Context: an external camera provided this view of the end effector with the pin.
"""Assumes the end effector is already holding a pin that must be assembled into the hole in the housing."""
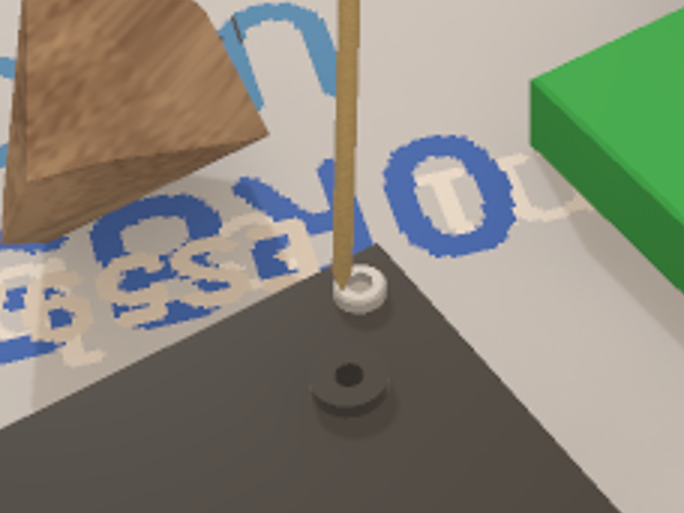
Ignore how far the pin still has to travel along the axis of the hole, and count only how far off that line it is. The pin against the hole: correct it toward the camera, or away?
toward the camera

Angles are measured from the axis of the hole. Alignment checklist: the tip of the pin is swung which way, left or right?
left

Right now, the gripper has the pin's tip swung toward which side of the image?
Left
